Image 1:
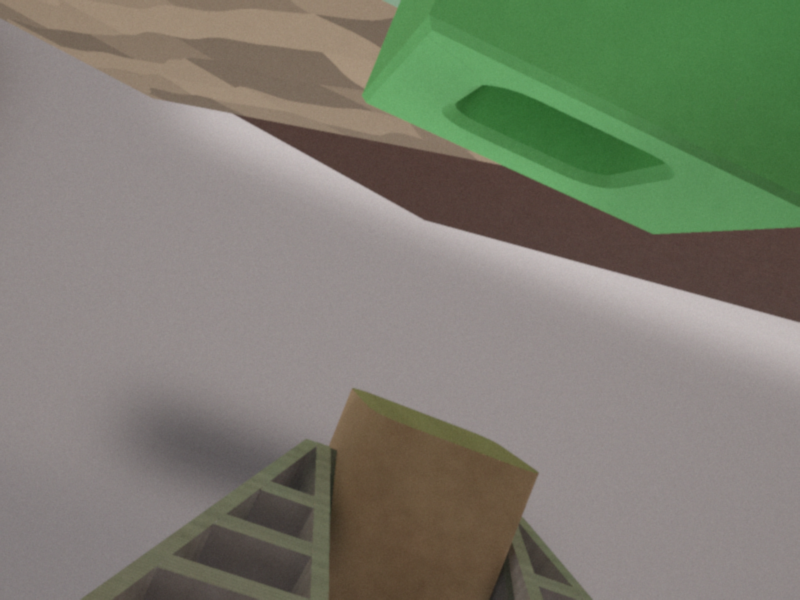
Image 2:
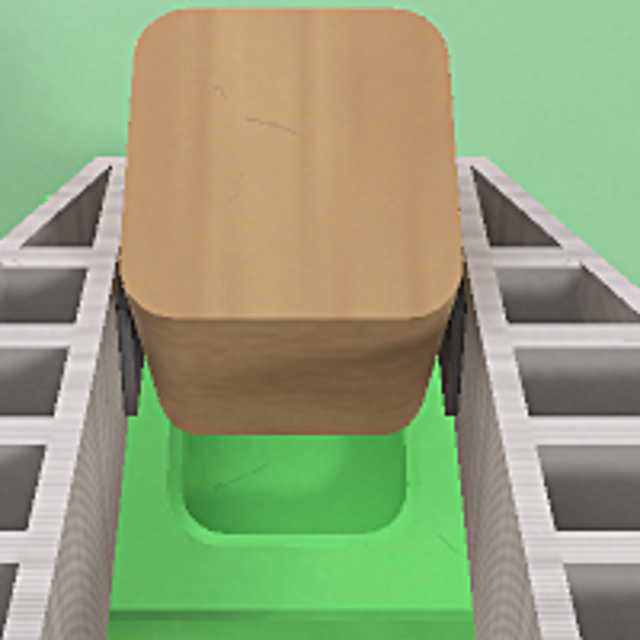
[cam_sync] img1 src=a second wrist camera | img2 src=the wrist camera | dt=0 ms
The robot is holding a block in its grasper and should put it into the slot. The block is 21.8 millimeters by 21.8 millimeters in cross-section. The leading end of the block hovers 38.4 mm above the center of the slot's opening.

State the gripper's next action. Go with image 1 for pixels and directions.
It's lined up and straight, so push it straight in.
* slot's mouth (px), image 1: (550, 142)
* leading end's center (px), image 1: (440, 427)
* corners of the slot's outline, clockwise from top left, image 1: (443, 117), (495, 84), (678, 171), (593, 187)
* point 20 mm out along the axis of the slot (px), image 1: (491, 289)
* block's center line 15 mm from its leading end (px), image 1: (395, 540)
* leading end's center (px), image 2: (291, 299)
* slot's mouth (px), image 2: (294, 410)
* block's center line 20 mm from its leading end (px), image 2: (291, 213)
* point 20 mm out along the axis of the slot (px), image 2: (295, 357)
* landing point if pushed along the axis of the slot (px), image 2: (289, 413)
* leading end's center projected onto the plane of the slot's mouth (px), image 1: (554, 143)
